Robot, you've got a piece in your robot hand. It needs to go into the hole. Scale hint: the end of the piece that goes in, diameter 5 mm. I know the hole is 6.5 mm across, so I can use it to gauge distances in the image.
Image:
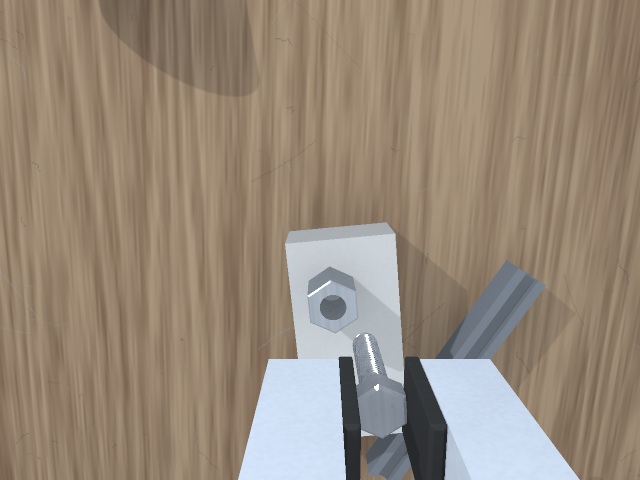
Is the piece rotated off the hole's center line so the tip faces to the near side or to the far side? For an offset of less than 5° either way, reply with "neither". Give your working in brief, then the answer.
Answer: If it were straight, the piece would be seen about 24° from end-on
It's seen about 24° from end-on
Its rear end leans 24 - 24 = 0°
So: neither
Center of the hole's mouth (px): [333, 307]
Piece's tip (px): [364, 343]
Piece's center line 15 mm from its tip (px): [373, 380]
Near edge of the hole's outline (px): [331, 295]
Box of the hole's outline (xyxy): [319, 294, 346, 320]
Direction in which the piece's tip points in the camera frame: [-0.02, -0.21, 0.98]
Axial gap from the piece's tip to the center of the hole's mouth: 22.6 mm
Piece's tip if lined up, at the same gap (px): [335, 346]
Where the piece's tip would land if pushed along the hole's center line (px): [356, 305]
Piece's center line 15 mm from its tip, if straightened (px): [372, 380]
